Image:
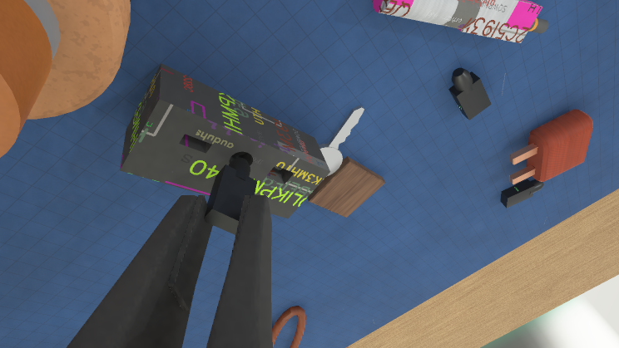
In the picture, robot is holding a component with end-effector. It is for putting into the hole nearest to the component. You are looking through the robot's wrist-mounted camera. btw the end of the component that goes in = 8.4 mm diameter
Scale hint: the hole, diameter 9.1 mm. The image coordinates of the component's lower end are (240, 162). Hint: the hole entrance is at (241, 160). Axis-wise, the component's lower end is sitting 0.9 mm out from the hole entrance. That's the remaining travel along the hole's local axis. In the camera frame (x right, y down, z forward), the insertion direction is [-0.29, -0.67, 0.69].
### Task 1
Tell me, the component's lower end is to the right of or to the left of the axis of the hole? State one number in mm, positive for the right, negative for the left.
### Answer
-0.3
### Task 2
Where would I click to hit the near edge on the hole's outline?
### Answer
(239, 151)
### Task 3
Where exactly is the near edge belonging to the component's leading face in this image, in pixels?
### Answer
(239, 157)
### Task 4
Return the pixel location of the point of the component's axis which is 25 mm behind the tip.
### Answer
(228, 212)
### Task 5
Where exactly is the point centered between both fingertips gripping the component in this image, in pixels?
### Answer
(228, 208)
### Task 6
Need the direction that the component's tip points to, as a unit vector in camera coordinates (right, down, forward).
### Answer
[0.00, -0.69, 0.72]
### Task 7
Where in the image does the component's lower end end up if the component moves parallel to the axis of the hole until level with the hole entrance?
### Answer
(240, 161)
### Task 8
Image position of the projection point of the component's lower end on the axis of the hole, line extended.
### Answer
(241, 162)
